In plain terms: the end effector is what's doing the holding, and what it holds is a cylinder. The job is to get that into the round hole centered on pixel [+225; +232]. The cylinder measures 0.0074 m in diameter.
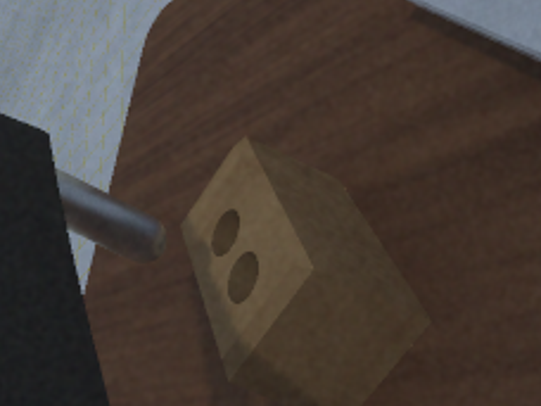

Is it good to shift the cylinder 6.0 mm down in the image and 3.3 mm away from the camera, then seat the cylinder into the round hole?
Not yet. That move goes the wrong way. Tilt the cylinder's rear end 3° down in the image, pivoting on its leading end. Shift the cylinder 6.0 mm up in the image and 3.3 mm away from the camera. Then slide it straight in.
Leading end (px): (162, 248)
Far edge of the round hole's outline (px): (214, 228)
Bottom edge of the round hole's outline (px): (216, 256)
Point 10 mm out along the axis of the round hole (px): (170, 208)
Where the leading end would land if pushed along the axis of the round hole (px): (221, 273)
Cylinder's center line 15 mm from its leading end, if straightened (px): (75, 210)
